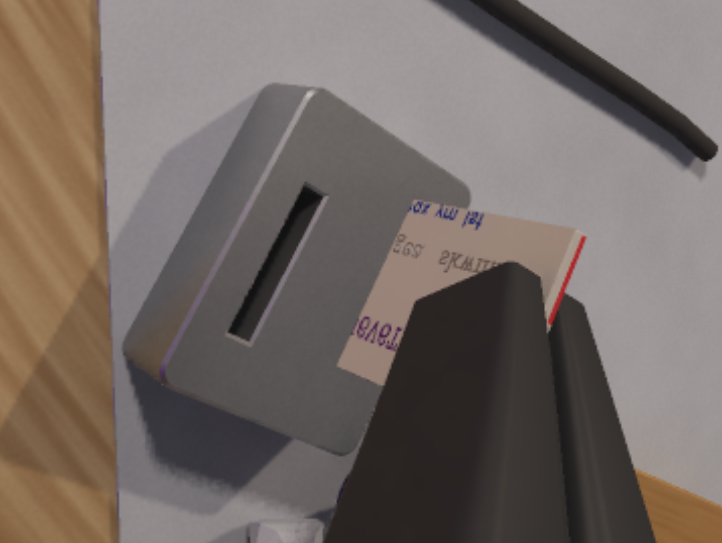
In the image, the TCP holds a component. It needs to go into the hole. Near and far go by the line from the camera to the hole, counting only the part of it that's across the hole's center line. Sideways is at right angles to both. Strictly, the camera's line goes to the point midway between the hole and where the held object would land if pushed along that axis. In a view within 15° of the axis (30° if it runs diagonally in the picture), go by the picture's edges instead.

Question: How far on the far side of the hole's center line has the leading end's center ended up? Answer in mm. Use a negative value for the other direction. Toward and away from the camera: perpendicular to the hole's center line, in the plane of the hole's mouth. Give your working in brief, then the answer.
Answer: Leading end at (380, 283), hole at (278, 263)
Gap along the axis ≈ 35.9 mm
Pushed straight in, it lands at (254, 238)
Its miss has a component of 31.6 px towards the camera
Scale that way ≈ 5.38 px/mm
Offset = 31.6 / 5.38 = 5.9 mm
So: -5.9
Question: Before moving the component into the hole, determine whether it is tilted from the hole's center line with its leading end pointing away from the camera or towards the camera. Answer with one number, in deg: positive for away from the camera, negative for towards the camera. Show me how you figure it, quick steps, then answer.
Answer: Leading end at (380, 283)
10 mm back along its center line: (425, 296)
If it were straight, that would be at (425, 299)
The difference has a component of 1.2 px towards the camera
At about 6.1 px/mm, that's 1.2 / 6.1 = 0.2 mm
Its tail end leans asin(0.2 / 10) = 1° that way, so its leading end points away from the camera
So: +1
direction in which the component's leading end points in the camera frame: [-0.65, -0.02, 0.76]
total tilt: 2°
